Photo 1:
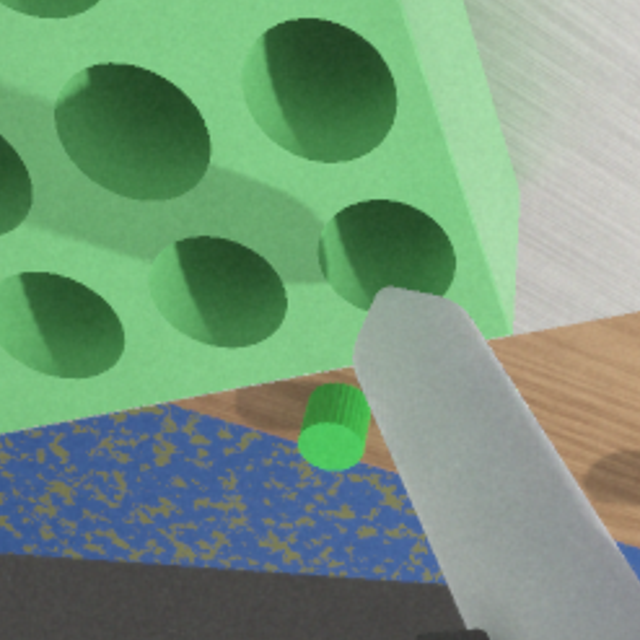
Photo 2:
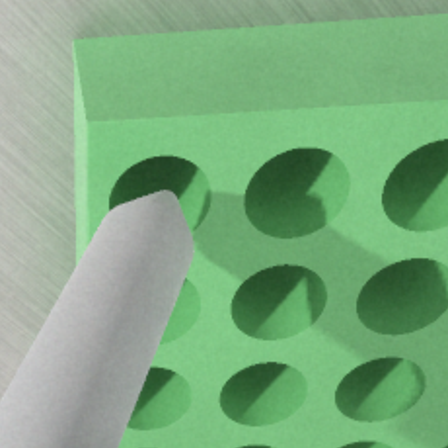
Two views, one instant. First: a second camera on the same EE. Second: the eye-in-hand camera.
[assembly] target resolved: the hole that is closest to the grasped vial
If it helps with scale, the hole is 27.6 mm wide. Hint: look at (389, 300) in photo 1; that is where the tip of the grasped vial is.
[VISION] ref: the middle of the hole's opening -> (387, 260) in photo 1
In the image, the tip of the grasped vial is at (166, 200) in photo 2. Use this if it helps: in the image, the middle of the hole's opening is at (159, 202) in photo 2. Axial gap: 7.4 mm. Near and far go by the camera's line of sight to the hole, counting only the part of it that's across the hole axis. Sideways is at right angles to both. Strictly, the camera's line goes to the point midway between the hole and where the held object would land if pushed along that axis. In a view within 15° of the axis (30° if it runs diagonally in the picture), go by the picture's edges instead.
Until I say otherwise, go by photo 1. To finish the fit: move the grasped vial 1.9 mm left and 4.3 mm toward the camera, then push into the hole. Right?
Not yet. Swing the grasped vial's tail end 18° left and 11° away from the camera, pivoting on its tip. Then make that move, and guide it straight in.
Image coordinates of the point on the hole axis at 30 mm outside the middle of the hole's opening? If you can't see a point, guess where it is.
(368, 350)
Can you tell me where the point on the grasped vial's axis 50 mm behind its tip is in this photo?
(461, 435)
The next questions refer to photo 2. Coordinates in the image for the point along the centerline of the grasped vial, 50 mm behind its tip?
(111, 313)
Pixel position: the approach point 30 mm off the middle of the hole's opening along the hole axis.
(176, 263)
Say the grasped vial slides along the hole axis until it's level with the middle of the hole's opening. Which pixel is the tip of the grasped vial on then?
(162, 186)
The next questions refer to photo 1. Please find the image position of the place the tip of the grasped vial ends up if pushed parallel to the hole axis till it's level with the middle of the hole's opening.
(393, 279)
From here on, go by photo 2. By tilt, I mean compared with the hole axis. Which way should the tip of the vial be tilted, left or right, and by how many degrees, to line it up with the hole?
Left, 21 degrees
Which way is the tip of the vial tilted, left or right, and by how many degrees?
Right, 21 degrees
